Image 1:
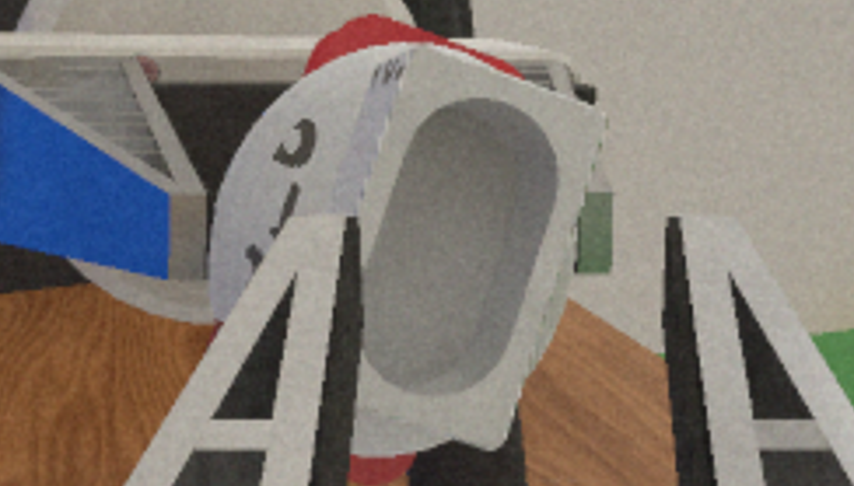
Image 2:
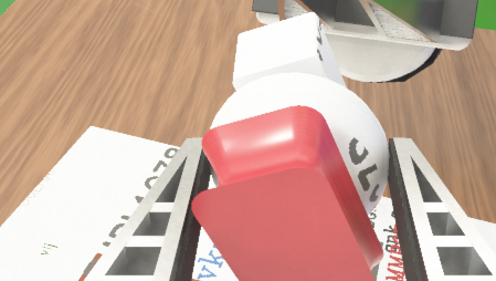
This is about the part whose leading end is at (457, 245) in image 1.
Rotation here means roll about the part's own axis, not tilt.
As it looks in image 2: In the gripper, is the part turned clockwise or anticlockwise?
anticlockwise
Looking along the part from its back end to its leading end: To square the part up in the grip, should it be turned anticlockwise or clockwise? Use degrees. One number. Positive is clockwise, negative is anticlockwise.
20
